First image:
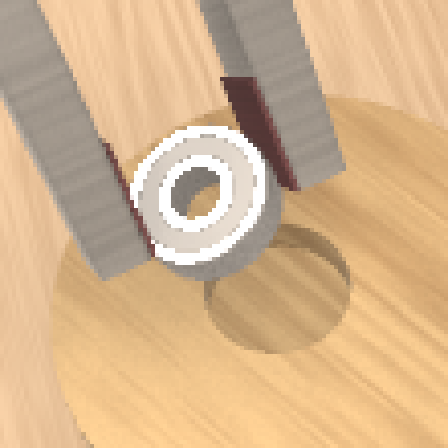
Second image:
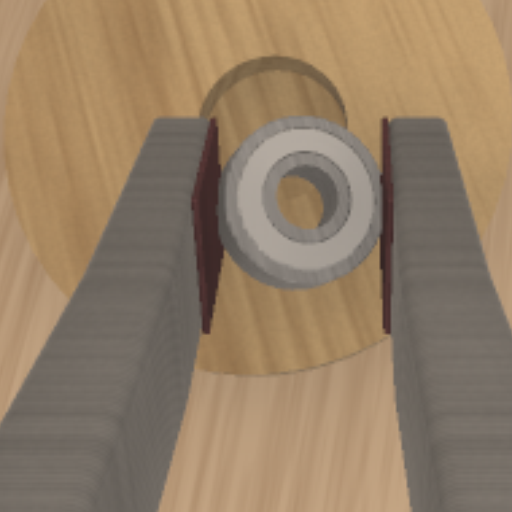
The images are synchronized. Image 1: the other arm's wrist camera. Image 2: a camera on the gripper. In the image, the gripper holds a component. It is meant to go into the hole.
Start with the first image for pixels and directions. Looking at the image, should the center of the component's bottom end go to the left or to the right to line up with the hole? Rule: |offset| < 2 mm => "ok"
right

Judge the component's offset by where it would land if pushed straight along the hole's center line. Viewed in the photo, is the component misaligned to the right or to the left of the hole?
Left

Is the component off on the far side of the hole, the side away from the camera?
Yes
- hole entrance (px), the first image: x=277, y=287
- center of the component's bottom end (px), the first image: x=213, y=210
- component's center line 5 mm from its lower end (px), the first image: x=201, y=198
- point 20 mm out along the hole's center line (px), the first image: x=268, y=220
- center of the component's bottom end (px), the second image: x=293, y=206
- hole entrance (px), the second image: x=272, y=126
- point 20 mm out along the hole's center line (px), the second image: x=261, y=86
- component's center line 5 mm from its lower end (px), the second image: x=303, y=199
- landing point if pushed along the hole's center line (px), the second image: x=296, y=214
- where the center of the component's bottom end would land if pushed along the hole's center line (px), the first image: x=217, y=232

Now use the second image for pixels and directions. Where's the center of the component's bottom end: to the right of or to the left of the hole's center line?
right
